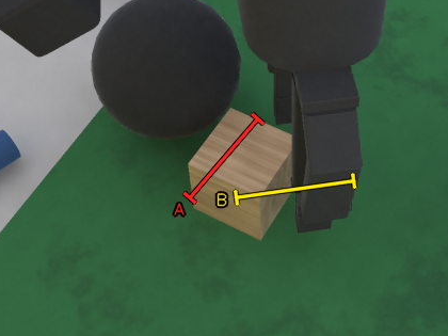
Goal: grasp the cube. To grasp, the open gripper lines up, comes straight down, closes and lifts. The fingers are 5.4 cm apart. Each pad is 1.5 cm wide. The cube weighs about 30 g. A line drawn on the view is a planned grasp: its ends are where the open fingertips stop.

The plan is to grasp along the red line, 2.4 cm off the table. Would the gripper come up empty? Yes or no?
No
